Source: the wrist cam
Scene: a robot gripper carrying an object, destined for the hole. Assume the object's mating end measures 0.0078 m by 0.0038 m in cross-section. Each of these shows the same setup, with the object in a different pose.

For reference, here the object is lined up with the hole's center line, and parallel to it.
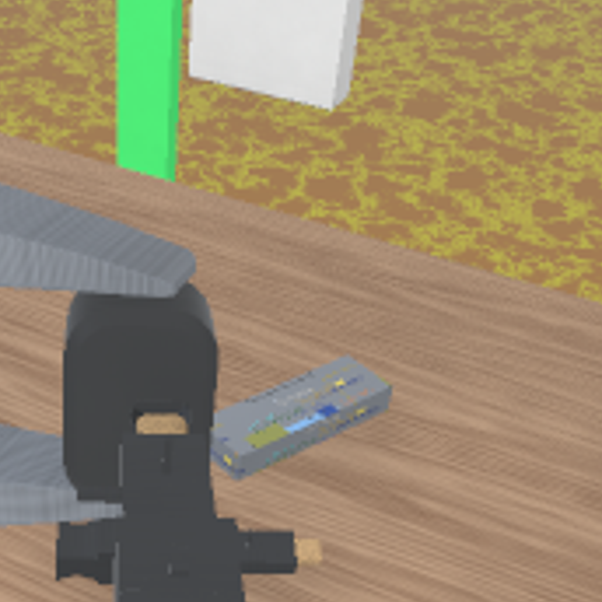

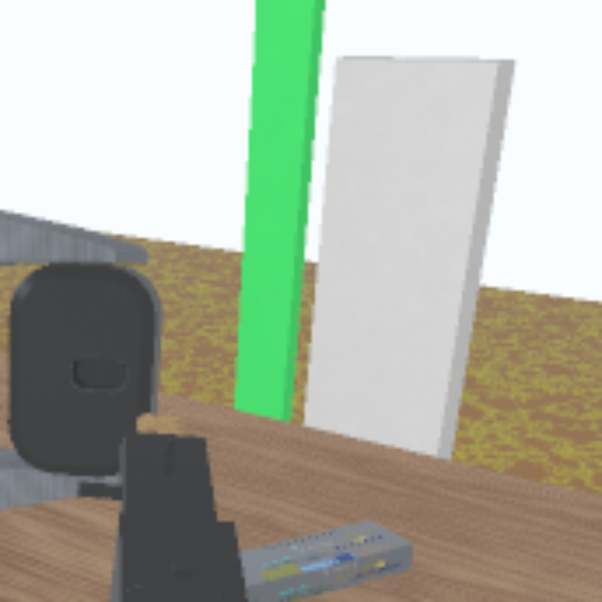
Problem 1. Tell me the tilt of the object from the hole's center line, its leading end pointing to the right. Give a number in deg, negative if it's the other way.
-7
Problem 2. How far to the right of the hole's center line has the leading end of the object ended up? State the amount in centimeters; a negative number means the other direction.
1.1
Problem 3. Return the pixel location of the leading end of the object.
(161, 425)
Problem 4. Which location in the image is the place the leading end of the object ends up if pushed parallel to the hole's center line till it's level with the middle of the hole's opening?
(166, 416)
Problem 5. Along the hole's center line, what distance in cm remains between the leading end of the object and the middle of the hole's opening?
Unclear when looking along the axis: probably 0 to 1.9 cm. A side view would settle it.

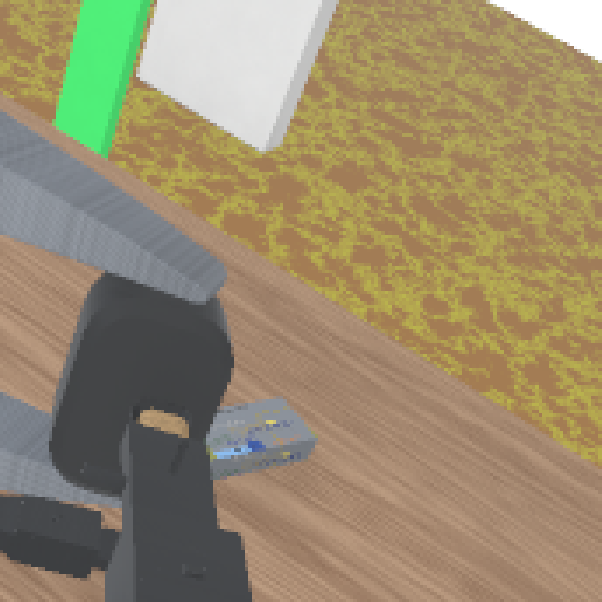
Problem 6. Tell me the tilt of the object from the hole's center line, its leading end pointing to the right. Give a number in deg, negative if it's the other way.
0
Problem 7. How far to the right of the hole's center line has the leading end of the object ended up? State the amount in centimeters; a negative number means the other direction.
0.0
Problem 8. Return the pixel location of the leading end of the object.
(163, 423)
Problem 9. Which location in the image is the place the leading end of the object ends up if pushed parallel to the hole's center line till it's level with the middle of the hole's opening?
(162, 415)
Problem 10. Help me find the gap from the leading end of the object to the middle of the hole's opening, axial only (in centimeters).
0.3

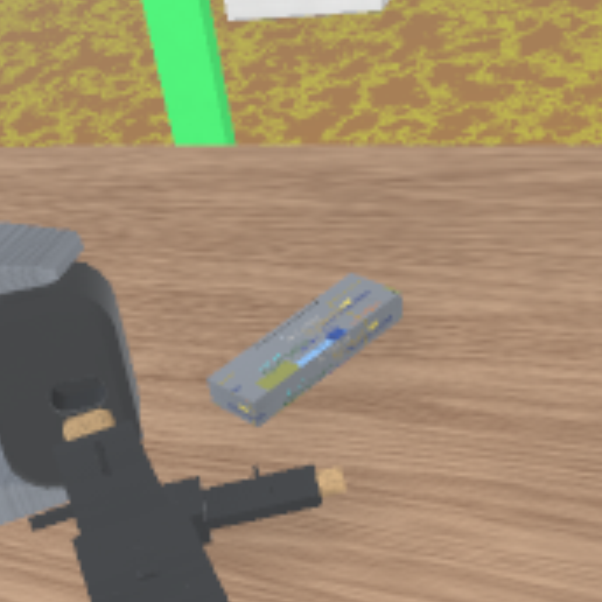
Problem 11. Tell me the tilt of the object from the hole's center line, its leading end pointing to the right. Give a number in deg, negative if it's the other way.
-11
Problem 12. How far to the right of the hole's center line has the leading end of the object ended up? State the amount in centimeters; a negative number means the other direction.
0.2
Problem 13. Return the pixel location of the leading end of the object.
(87, 424)
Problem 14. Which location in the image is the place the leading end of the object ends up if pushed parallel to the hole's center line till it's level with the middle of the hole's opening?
(88, 387)
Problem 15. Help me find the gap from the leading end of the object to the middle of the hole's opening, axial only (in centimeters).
1.2

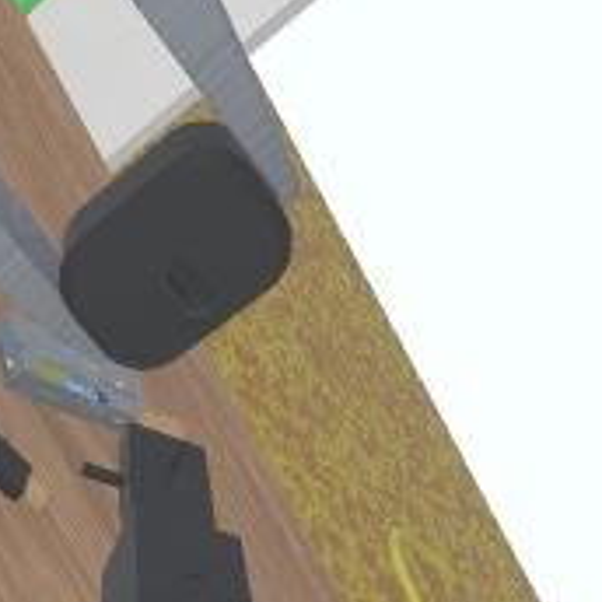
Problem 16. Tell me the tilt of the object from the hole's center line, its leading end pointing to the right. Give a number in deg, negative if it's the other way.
0
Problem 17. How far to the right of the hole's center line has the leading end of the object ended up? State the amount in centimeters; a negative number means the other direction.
-0.7
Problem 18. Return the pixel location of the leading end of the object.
(160, 425)
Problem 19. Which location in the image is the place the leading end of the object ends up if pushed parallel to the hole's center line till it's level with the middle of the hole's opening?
(158, 404)
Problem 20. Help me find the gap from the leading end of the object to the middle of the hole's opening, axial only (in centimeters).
0.7

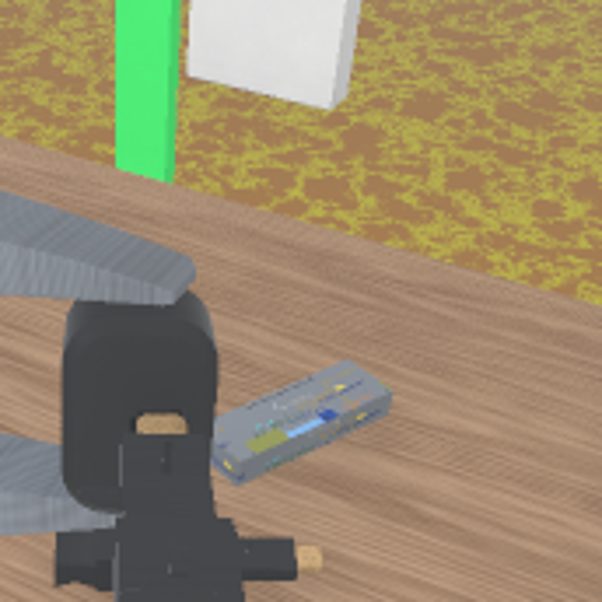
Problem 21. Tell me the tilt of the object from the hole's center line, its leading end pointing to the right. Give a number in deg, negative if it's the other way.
0
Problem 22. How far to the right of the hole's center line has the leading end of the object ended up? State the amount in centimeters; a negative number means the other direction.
0.0
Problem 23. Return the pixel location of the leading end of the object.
(161, 425)
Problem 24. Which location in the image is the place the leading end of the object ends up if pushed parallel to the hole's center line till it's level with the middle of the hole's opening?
(161, 425)
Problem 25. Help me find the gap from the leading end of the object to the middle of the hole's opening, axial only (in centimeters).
0.0

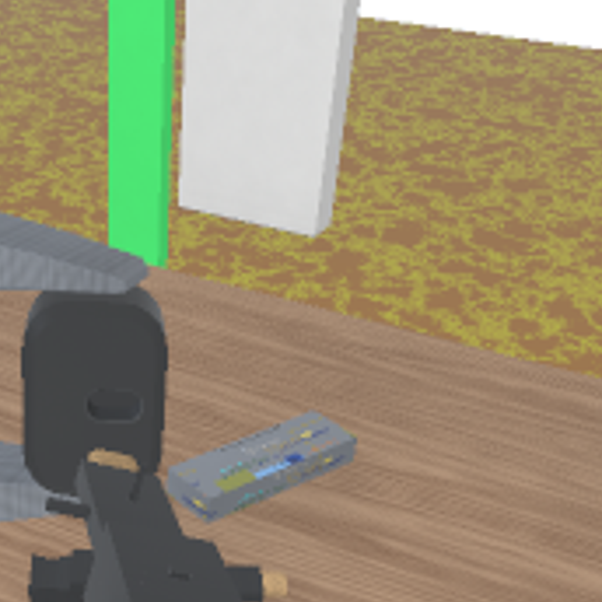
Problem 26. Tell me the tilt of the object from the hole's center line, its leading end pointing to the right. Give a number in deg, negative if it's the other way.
-7
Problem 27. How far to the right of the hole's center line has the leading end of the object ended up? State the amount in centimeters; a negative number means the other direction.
-0.1
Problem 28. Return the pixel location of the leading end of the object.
(111, 463)
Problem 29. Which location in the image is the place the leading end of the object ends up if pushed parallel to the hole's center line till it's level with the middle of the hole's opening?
(111, 432)
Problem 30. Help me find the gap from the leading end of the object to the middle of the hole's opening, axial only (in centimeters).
1.3

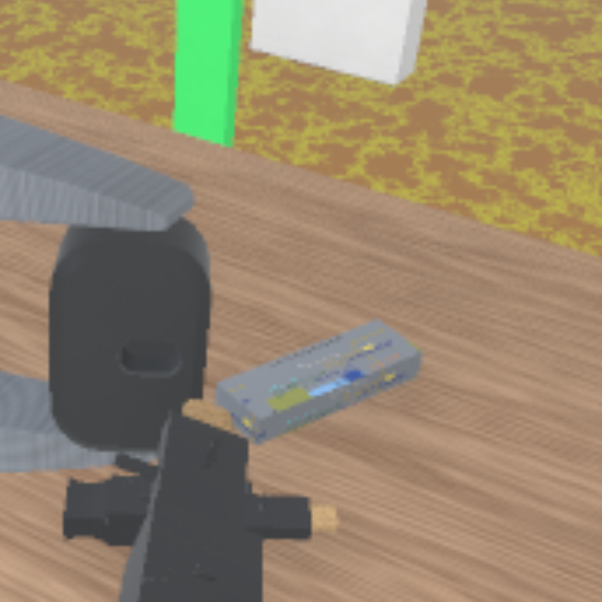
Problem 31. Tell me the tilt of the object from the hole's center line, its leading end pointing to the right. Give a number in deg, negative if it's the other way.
4
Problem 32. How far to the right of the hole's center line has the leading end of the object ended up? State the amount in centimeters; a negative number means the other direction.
0.9
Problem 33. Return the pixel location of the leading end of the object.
(207, 414)
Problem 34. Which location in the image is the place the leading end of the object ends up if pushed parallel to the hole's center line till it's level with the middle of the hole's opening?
(207, 407)
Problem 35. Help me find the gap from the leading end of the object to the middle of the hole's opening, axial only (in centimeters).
0.2
